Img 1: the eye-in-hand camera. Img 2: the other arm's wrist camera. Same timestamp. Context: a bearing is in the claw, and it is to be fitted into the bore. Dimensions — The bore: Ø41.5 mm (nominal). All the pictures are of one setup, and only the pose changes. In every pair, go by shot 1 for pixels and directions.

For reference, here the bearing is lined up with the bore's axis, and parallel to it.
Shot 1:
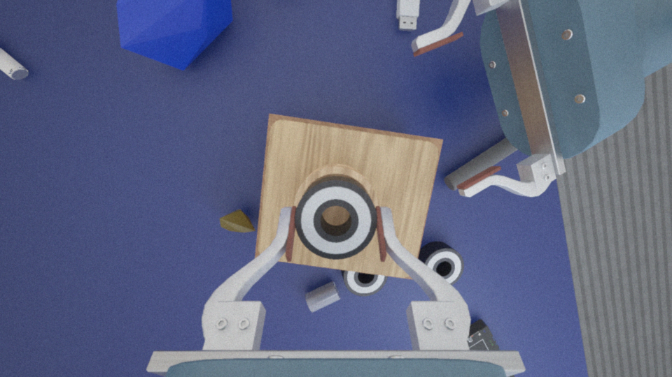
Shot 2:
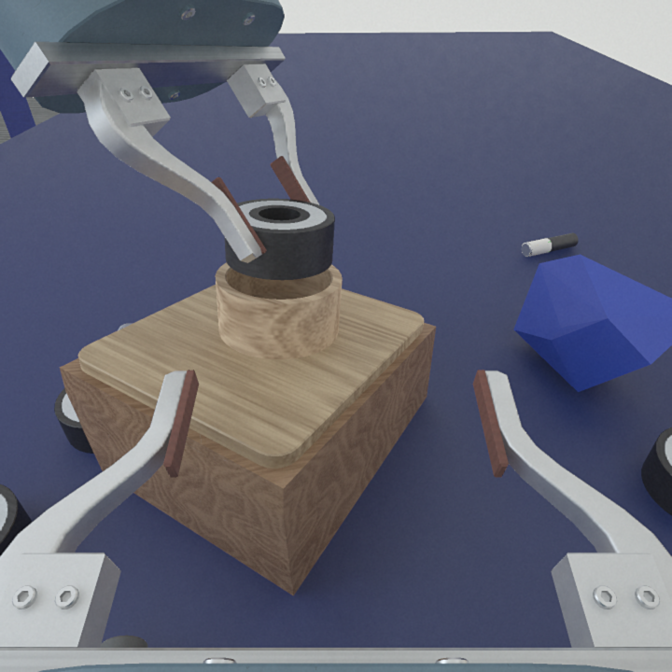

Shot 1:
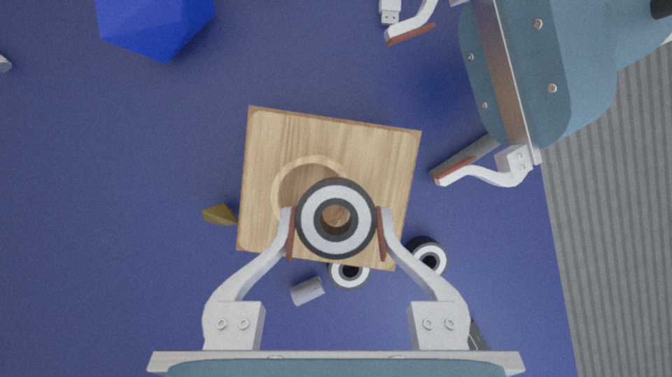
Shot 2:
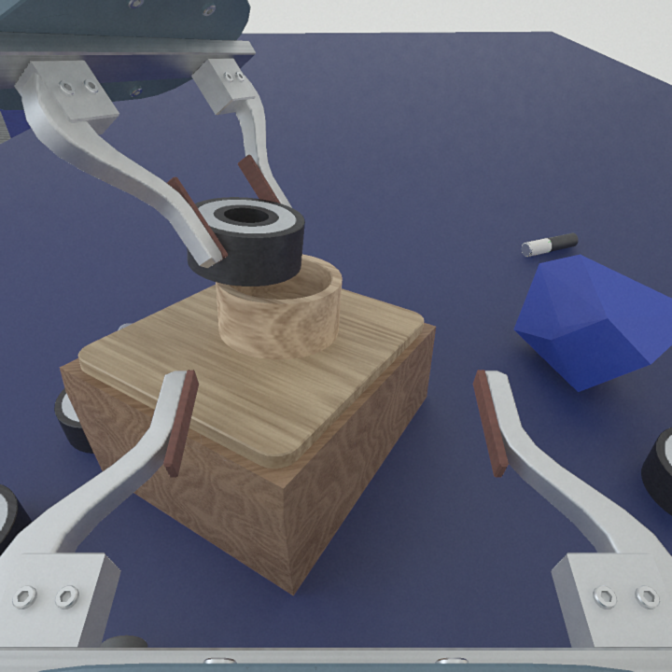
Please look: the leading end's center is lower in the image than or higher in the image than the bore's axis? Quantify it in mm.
Lower, 7 mm
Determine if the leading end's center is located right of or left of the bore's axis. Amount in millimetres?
Right, 14 mm
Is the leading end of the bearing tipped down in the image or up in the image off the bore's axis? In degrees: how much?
Down, 3°
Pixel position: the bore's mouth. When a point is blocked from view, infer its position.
(312, 198)
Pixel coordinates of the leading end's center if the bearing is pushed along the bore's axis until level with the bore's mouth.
(336, 209)
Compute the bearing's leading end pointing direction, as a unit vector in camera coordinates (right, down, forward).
[0.01, -0.11, 0.99]

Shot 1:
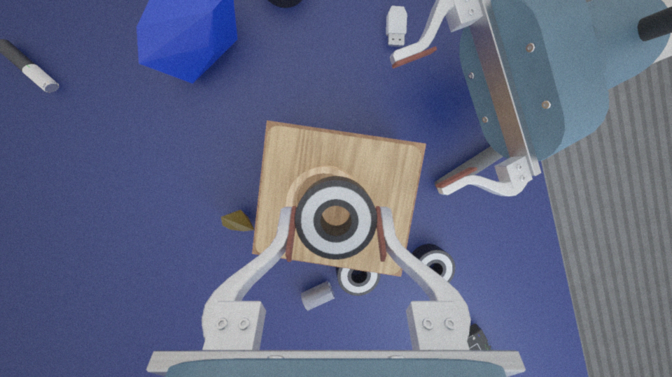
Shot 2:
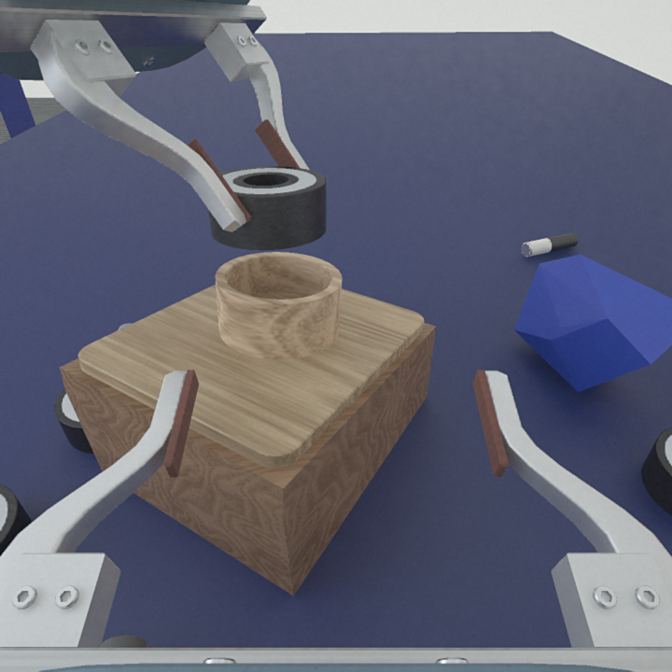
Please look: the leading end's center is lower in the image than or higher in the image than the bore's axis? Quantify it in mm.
0 mm
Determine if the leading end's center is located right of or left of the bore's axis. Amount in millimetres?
Right, 8 mm
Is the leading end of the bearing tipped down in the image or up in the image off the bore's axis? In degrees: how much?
Up, 3°
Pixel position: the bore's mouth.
(324, 205)
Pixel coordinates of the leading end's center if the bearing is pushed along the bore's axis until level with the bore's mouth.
(337, 205)
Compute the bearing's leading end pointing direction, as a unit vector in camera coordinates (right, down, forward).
[0.00, -0.17, 0.99]

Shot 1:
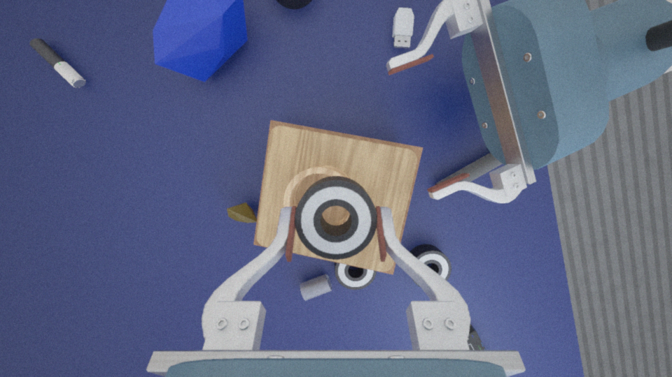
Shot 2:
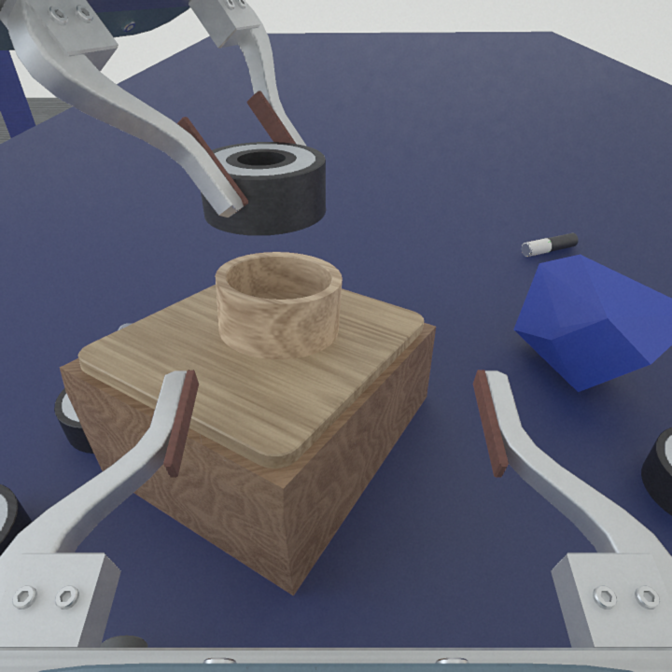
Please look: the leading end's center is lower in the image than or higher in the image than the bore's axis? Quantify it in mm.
Higher, 2 mm
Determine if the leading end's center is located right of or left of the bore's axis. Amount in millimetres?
Right, 14 mm
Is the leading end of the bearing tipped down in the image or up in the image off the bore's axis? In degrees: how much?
Up, 1°
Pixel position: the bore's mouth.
(319, 203)
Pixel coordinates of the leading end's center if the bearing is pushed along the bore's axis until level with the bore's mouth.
(340, 201)
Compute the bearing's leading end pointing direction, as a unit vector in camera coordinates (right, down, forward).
[0.00, -0.17, 0.99]
